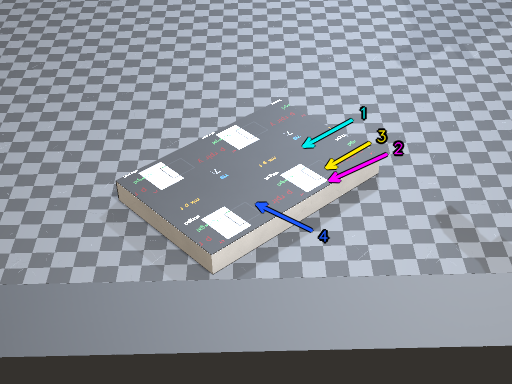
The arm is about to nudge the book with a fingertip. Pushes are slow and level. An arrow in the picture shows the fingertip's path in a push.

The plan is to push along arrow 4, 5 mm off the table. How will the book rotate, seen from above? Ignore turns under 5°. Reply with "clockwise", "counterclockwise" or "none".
clockwise
